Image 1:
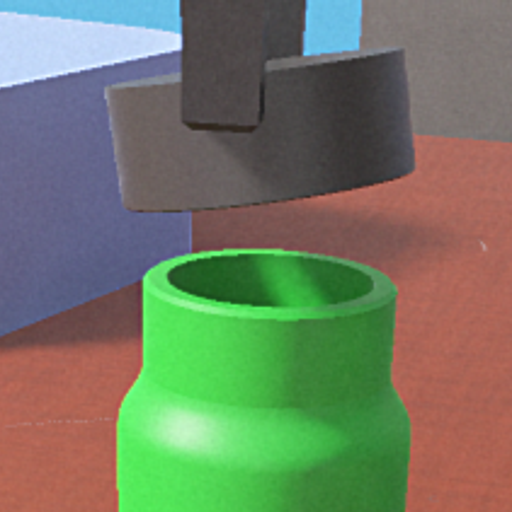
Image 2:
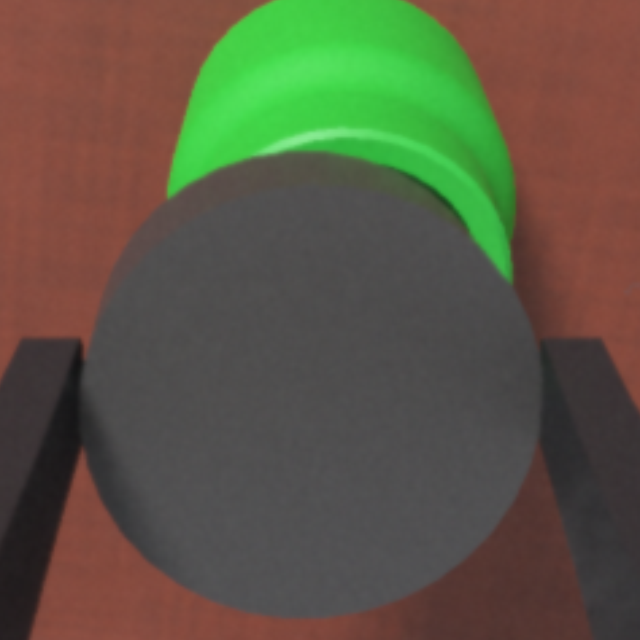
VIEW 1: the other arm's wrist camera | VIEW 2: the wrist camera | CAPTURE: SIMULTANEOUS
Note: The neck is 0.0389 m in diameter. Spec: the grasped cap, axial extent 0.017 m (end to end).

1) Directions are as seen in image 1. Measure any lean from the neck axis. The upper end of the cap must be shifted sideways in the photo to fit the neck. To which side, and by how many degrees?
Right, 9°

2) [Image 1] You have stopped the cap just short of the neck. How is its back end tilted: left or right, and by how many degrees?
Left, 9°

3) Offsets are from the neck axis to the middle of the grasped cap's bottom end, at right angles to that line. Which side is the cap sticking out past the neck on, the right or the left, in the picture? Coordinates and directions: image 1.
left

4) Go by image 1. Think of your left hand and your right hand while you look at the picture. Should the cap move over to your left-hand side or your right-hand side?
It should move over to the right-hand side.

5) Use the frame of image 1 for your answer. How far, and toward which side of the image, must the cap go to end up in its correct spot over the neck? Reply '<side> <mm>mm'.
right 0.7mm

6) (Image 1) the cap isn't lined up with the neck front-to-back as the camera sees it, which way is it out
forward, toward the camera

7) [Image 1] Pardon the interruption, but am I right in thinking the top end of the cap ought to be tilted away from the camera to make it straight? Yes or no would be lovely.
No
